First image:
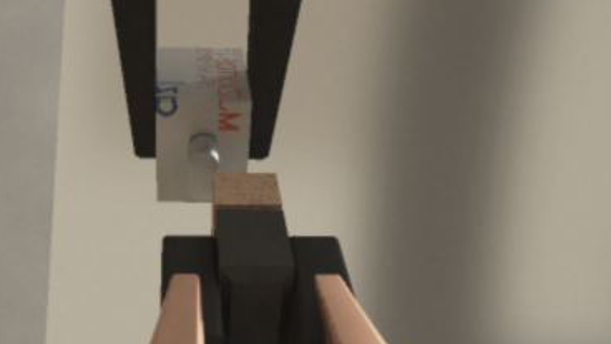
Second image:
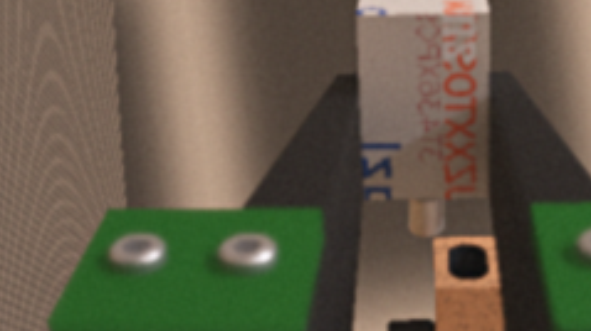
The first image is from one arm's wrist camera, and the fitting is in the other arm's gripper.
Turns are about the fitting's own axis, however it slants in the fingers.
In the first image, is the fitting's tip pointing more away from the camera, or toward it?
Toward
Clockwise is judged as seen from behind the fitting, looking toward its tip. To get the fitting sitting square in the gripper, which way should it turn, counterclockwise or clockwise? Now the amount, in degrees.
0.0 deg
